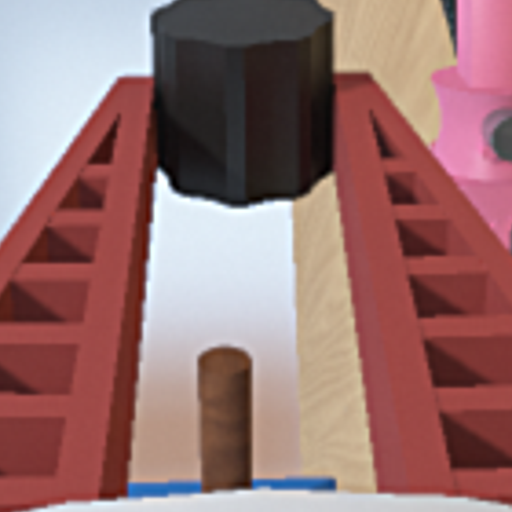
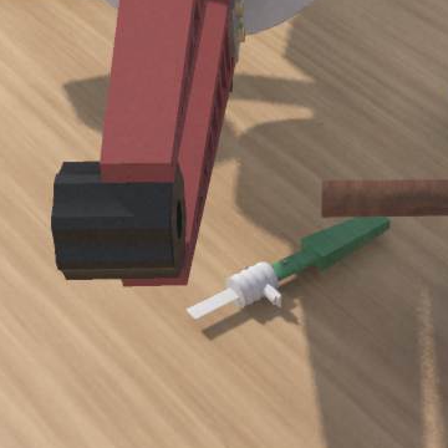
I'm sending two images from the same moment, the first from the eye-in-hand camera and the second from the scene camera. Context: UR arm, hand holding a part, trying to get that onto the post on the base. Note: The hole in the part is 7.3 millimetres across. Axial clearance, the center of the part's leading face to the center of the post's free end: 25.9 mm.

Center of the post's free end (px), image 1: (224, 360)
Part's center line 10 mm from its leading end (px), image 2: (122, 220)
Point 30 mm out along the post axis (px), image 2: (155, 200)

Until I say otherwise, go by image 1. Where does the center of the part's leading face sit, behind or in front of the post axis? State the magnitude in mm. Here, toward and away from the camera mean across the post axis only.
1.8 mm behind

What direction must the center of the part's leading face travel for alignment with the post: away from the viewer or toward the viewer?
Toward
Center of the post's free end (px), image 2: (321, 198)
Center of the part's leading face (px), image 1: (245, 169)
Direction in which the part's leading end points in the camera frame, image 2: [0.99, -0.01, 0.14]

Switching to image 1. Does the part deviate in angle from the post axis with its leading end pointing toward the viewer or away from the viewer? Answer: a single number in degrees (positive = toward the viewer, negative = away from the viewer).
0
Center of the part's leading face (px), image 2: (179, 219)
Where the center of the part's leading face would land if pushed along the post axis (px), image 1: (247, 352)
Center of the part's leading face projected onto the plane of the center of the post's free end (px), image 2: (322, 217)
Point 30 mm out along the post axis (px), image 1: (219, 145)
